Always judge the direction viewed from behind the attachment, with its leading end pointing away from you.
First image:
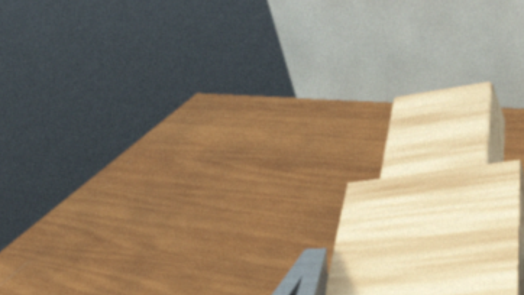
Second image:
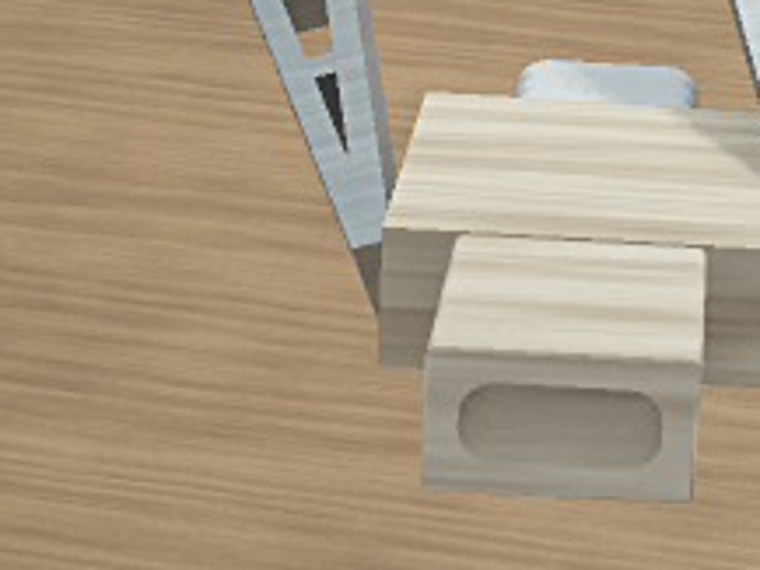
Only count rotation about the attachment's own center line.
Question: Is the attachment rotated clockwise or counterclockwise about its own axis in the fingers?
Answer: Counterclockwise
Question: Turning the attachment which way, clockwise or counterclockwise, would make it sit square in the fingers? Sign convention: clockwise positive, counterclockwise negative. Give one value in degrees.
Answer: 16
